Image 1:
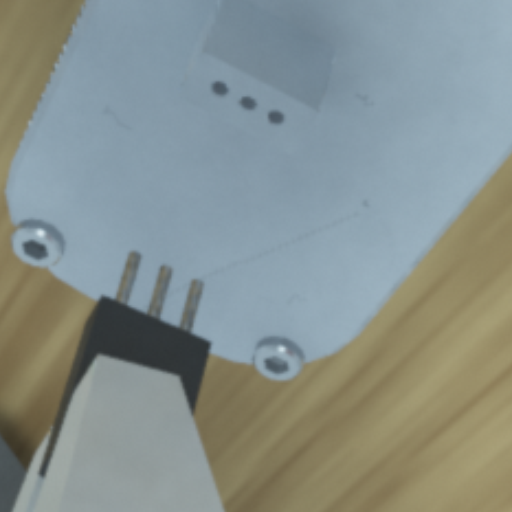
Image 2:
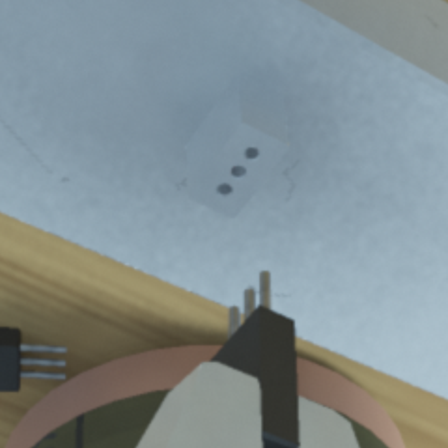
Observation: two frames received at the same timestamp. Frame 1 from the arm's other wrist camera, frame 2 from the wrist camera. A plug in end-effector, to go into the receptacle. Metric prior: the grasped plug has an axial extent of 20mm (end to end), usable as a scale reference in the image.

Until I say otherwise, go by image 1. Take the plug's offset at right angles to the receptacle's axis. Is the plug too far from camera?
Yes

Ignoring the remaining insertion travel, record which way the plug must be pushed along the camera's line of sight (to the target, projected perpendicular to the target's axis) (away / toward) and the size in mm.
Toward, 0.6 mm

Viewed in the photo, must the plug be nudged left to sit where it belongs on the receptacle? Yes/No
No

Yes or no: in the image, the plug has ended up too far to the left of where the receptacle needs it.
Yes

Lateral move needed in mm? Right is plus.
1.8 mm

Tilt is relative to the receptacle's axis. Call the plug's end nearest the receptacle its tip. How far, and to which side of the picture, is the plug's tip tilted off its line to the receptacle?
2.4° to the left

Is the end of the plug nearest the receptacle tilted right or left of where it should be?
left
